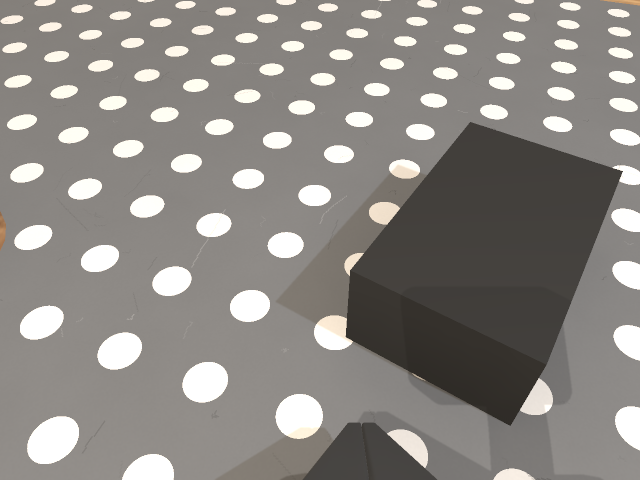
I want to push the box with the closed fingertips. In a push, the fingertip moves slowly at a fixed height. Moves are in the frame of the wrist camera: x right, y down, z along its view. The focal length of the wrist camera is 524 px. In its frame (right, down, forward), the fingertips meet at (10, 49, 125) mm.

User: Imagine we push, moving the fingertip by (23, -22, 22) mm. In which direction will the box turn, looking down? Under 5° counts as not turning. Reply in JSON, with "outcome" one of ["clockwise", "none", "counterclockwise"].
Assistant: {"outcome": "none"}

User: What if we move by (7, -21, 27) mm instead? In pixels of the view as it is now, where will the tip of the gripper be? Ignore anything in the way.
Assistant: (379, 339)

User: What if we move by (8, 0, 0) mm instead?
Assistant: (394, 447)

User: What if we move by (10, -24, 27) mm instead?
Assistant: (386, 327)
